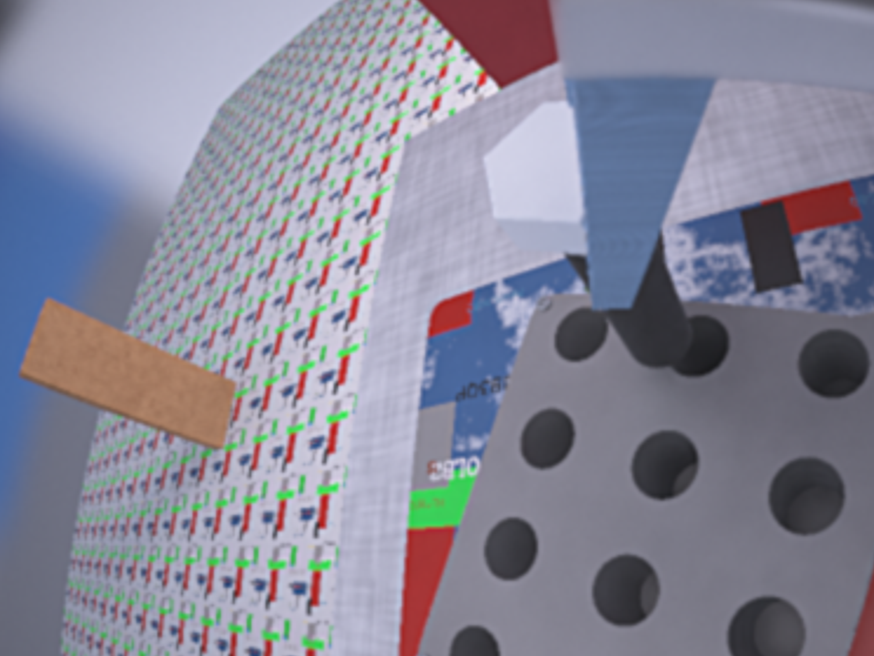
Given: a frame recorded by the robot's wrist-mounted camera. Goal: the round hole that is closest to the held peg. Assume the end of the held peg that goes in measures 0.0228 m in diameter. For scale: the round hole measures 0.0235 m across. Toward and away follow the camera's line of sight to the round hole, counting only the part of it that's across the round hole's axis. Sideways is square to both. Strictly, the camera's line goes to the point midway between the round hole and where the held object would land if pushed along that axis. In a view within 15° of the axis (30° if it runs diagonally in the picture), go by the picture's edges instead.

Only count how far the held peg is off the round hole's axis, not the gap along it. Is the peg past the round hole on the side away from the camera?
Yes
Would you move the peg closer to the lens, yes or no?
Yes
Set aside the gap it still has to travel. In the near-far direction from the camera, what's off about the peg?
It's too far from the camera.
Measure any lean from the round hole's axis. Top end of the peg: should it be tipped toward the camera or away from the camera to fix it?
away
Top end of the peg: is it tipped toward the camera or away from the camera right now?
toward
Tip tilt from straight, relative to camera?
6° away from the camera.
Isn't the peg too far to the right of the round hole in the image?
No
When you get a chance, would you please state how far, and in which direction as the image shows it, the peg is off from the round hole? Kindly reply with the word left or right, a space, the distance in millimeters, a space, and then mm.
left 8.7 mm
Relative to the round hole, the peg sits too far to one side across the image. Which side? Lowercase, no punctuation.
left
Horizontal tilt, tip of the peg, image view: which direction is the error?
Left
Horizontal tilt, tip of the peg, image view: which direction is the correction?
Right
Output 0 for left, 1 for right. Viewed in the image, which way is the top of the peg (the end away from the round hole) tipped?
1
